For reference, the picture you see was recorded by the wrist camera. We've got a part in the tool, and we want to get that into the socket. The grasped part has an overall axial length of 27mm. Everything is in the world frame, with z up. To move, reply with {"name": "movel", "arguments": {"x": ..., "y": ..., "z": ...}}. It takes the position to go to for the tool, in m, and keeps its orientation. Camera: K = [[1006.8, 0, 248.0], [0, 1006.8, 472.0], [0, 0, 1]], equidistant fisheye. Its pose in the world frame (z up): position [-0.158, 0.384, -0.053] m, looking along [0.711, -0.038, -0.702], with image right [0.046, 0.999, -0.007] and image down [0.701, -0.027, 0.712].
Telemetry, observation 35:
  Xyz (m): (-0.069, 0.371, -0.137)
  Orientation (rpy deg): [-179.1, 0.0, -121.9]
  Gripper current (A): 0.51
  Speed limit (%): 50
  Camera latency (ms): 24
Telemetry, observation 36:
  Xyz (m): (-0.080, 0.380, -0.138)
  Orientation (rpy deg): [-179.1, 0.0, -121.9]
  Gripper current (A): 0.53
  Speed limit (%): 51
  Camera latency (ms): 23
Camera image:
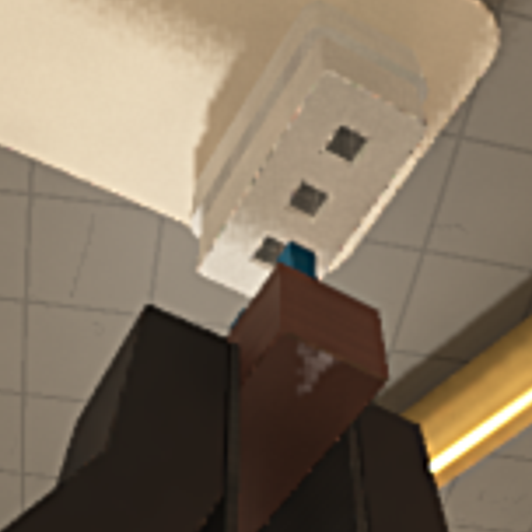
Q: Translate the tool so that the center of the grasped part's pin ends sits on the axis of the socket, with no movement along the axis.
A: {"name": "movel", "arguments": {"x": -0.075, "y": 0.389, "z": -0.138}}
